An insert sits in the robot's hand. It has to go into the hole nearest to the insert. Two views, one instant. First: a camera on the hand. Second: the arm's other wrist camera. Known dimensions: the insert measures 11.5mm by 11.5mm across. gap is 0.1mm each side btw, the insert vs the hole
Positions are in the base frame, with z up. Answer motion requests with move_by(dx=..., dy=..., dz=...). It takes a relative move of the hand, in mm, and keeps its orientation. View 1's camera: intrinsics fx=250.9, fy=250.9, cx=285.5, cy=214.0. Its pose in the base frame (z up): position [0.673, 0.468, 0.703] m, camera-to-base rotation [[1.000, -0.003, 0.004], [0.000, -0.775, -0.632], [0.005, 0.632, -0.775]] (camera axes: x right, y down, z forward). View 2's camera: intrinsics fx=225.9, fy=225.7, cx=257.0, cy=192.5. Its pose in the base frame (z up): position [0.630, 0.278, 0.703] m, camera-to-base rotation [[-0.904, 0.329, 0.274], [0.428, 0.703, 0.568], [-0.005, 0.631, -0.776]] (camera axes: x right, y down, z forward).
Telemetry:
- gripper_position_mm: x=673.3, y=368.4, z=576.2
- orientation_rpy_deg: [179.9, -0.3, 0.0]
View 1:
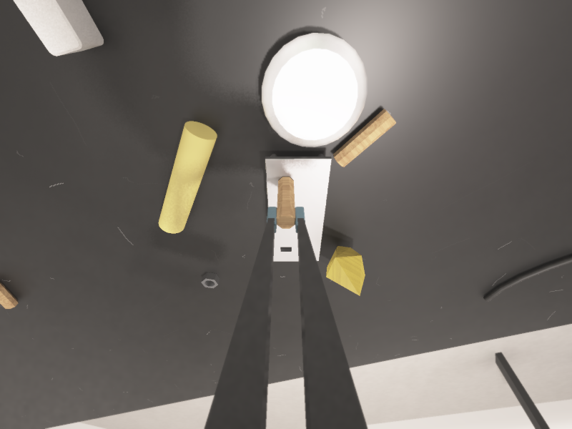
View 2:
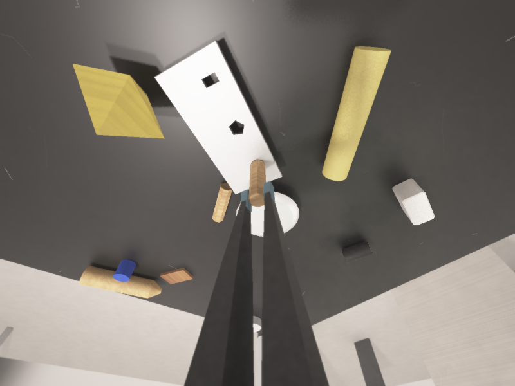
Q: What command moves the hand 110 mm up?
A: move_by(dx=0.0, dy=0.0, dz=110.0)
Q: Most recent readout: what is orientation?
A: [179.9, -0.3, 0.0]
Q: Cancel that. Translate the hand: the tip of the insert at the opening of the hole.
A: move_by(dx=0.0, dy=0.0, dz=-0.2)
